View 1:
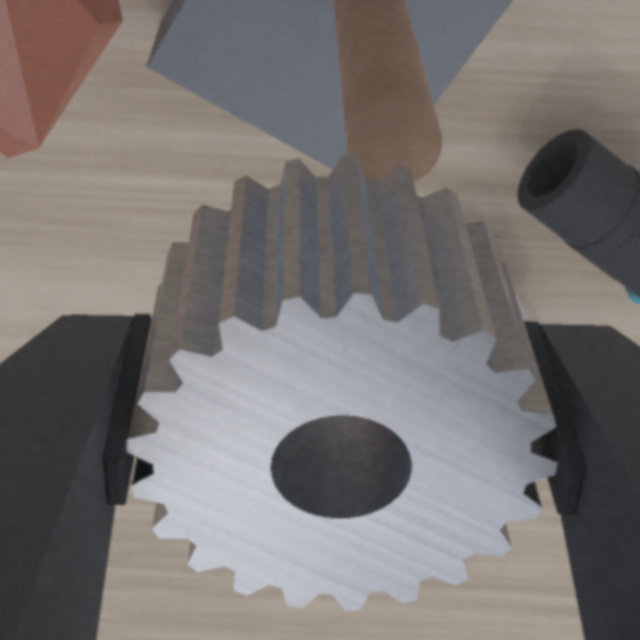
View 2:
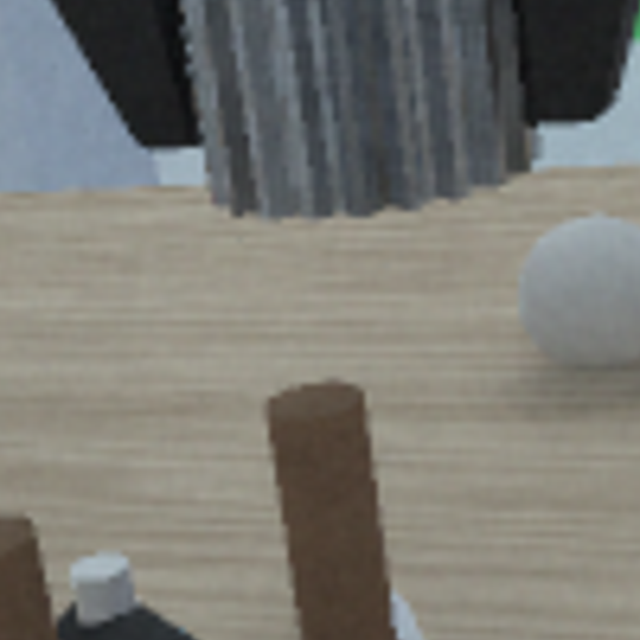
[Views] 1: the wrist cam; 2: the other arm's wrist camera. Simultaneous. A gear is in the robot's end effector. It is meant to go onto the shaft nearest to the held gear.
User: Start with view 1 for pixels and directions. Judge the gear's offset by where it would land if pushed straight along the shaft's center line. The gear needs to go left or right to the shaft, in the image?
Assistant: Right

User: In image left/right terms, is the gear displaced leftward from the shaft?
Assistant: Yes

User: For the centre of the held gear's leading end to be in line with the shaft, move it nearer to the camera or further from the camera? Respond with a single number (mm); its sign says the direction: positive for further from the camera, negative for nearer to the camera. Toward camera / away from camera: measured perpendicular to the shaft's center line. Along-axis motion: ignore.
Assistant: -5.9

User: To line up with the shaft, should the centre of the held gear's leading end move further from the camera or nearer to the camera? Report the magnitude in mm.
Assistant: 5.9 mm nearer
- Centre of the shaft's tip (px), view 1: (394, 144)
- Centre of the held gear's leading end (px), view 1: (332, 310)
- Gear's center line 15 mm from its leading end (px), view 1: (338, 412)
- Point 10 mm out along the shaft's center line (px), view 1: (402, 187)
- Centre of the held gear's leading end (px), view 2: (374, 175)
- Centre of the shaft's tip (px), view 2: (314, 399)
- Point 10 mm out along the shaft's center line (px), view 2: (301, 313)
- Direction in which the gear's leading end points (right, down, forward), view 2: [0.14, 0.91, 0.39]
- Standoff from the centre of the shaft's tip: 22.8 mm
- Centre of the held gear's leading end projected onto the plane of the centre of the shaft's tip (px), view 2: (399, 376)
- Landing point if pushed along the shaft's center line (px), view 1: (326, 196)
